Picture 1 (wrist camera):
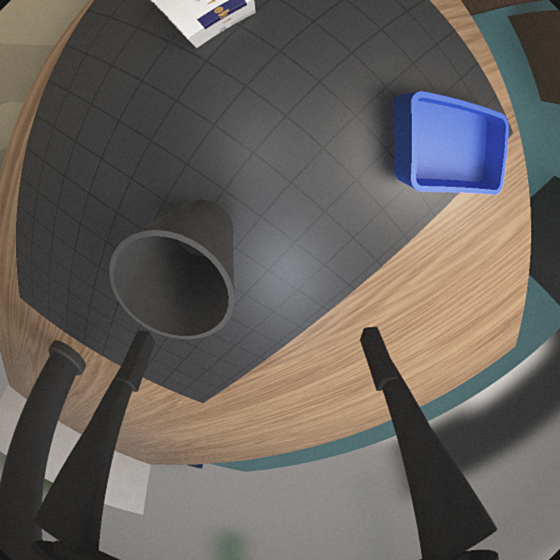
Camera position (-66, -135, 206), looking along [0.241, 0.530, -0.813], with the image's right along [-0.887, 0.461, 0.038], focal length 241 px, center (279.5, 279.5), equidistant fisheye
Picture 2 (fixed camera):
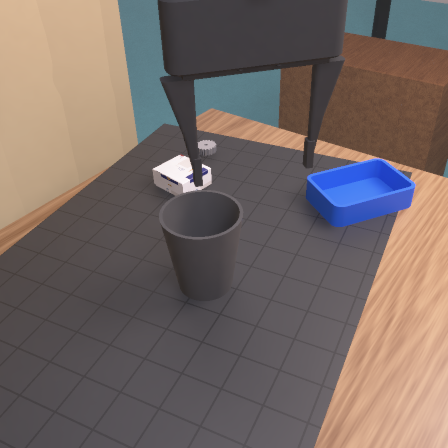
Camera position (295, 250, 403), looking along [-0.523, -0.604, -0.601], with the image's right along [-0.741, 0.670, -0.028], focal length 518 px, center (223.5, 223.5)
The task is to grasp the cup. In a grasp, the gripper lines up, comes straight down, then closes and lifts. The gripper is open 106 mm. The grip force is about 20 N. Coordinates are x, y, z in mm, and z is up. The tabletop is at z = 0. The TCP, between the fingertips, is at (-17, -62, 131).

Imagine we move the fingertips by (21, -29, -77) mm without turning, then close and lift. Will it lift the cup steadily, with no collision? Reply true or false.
false

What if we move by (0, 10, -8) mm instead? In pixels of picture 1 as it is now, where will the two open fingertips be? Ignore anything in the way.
(169, 337) and (361, 333)

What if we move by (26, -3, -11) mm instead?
(130, 332) and (308, 333)

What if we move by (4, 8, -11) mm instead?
(165, 333) and (353, 329)
